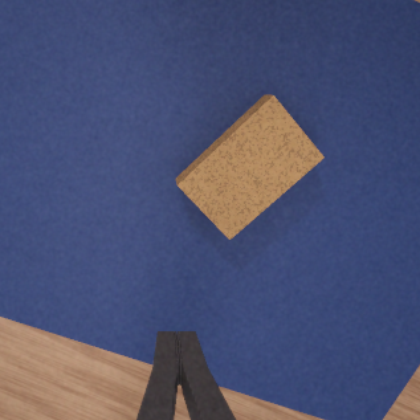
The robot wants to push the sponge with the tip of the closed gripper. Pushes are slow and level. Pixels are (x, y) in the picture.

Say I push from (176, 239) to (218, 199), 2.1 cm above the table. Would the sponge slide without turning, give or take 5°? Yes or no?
Yes
